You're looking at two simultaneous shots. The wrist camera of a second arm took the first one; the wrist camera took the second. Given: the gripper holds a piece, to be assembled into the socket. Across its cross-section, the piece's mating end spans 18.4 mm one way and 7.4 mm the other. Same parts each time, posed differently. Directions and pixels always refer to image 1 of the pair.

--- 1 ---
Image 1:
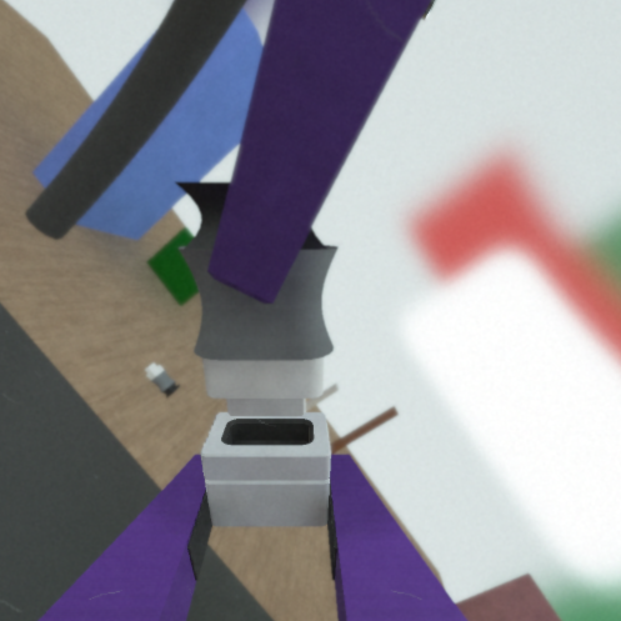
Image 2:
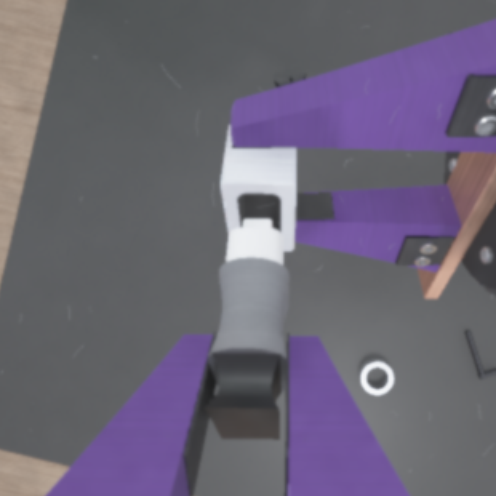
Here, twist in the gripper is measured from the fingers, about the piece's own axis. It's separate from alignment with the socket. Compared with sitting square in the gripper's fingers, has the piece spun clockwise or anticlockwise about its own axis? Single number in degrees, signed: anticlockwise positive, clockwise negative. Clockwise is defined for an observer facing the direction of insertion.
0
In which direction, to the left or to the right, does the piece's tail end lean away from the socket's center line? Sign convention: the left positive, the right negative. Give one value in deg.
0
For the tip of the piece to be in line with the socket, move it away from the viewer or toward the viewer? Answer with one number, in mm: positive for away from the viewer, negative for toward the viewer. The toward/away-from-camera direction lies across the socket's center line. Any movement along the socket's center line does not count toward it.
0
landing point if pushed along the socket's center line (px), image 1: [268, 431]

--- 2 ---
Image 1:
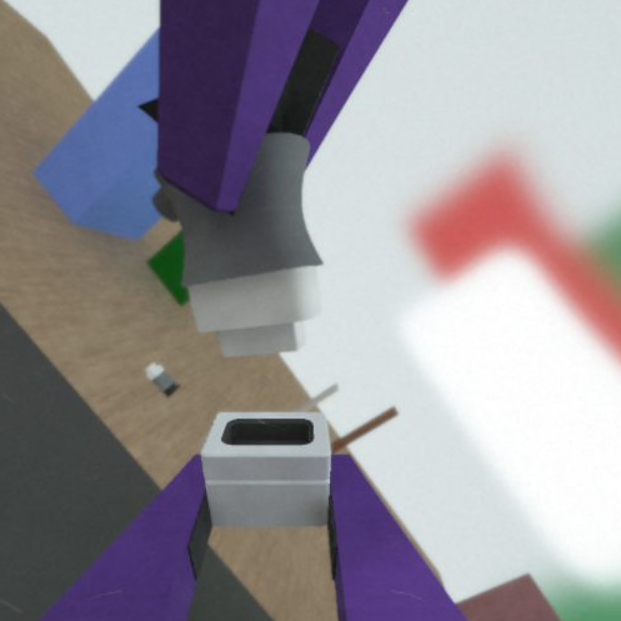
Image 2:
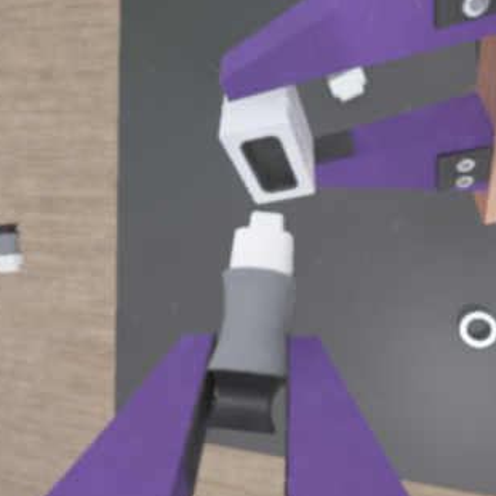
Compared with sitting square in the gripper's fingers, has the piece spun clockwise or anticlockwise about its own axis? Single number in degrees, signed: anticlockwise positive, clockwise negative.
0
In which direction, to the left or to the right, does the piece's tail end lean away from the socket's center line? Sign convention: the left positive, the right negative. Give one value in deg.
8
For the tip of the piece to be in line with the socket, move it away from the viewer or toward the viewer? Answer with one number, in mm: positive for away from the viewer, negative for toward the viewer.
0
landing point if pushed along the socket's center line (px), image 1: [269, 431]

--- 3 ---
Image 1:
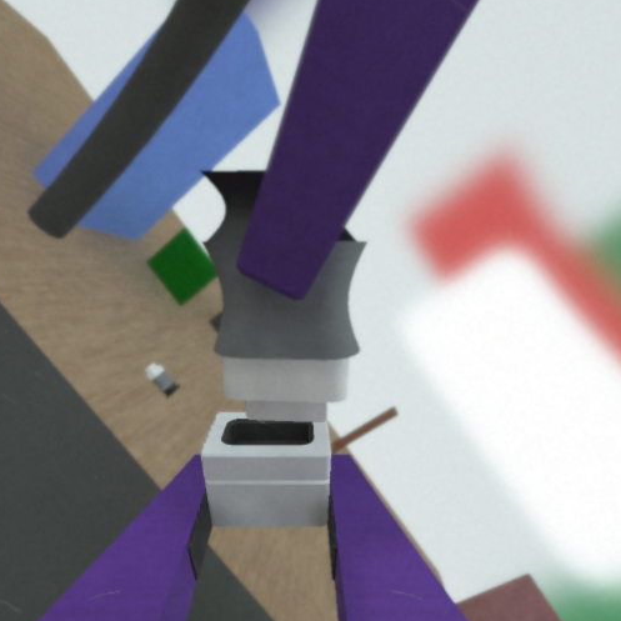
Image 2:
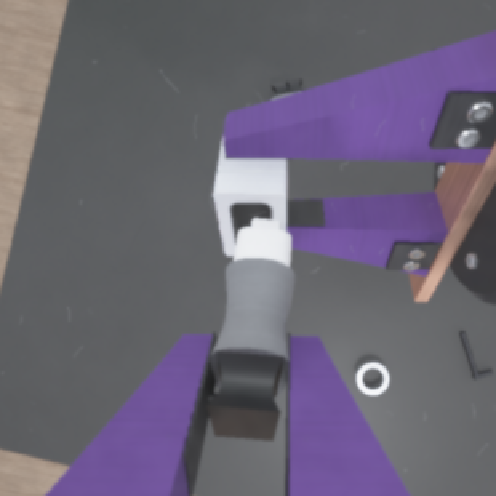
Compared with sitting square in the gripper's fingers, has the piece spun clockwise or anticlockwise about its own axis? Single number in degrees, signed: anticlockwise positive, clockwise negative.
-4
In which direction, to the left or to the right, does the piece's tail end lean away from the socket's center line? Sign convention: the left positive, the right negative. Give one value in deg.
0
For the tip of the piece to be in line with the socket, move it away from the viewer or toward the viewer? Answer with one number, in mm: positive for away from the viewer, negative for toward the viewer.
5
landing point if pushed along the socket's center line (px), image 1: [288, 441]

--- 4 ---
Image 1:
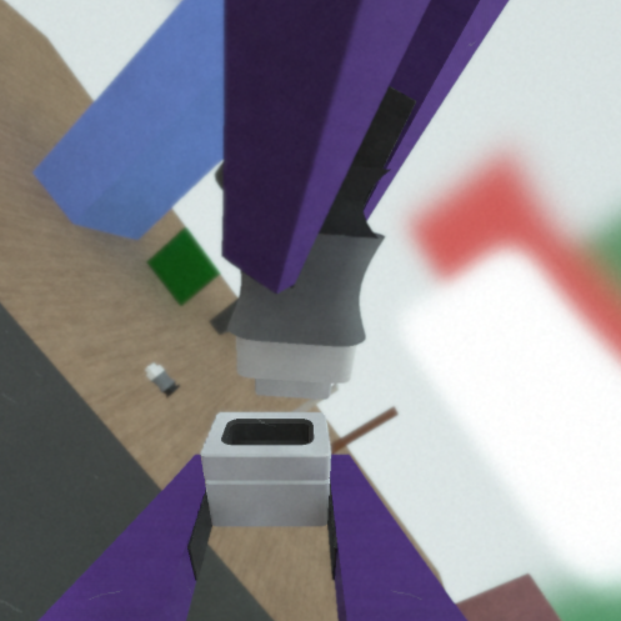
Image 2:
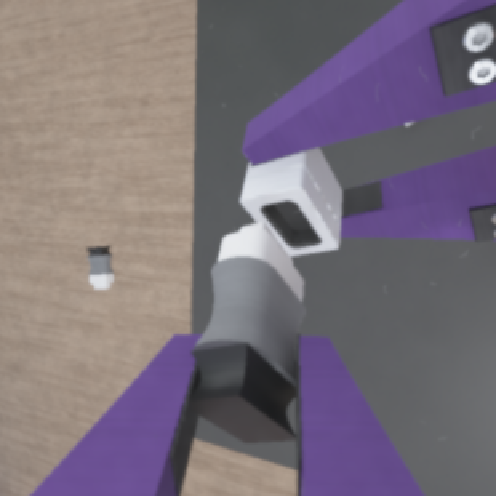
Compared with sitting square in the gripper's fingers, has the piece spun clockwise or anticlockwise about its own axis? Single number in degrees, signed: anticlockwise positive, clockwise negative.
26
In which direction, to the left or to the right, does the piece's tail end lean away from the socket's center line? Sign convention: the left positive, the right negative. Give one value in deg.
-4
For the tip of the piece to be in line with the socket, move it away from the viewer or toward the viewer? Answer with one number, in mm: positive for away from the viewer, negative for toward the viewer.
-3
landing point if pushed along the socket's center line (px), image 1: [293, 423]

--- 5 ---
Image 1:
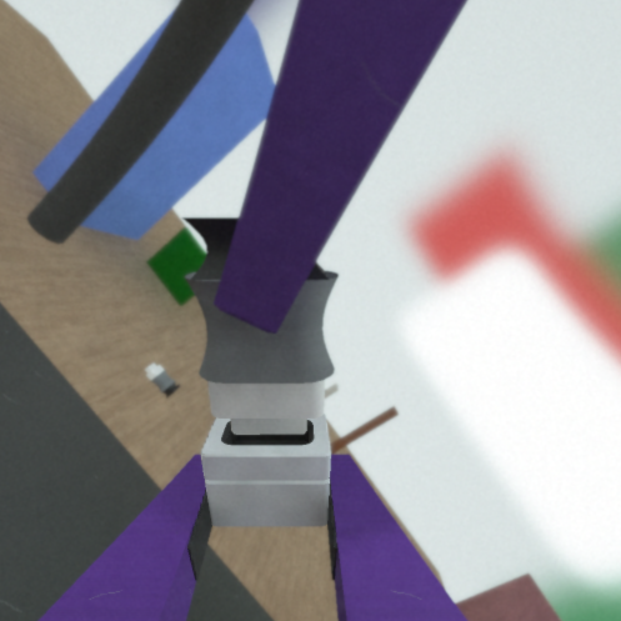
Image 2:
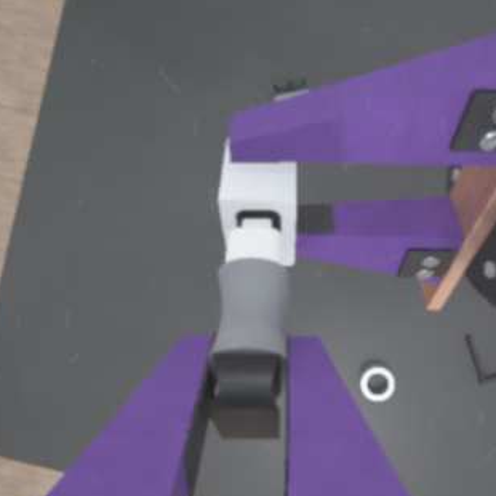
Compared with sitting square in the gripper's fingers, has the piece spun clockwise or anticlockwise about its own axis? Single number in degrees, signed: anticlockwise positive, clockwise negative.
0
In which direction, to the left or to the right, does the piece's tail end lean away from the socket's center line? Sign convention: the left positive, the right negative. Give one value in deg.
0
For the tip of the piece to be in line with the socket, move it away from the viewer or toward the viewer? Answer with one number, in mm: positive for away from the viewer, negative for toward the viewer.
0
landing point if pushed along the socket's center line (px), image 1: [270, 430]

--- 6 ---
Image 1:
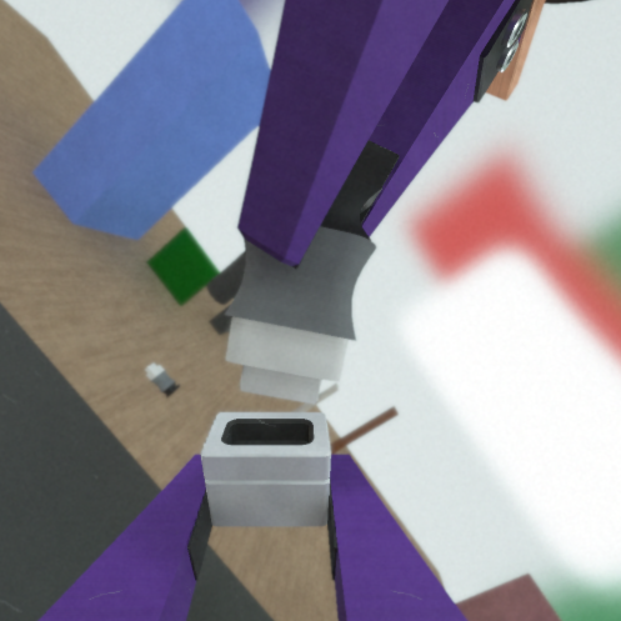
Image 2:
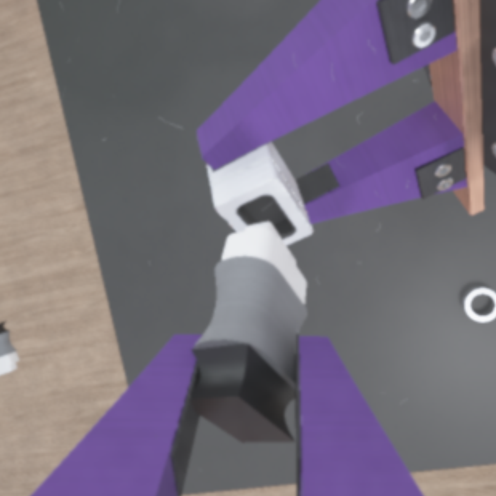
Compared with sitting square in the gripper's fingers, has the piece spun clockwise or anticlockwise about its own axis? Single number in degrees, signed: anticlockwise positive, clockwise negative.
25
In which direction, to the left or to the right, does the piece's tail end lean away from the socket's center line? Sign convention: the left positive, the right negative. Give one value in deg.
-12
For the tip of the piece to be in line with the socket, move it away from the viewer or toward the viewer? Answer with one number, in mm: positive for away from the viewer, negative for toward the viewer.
0
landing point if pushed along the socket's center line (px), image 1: [279, 431]
